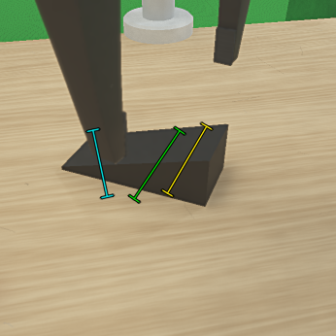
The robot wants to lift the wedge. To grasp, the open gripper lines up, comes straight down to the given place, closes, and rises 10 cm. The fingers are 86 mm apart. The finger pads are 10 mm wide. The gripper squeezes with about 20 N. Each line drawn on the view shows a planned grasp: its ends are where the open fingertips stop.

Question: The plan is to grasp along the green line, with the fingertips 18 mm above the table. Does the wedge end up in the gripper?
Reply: Yes
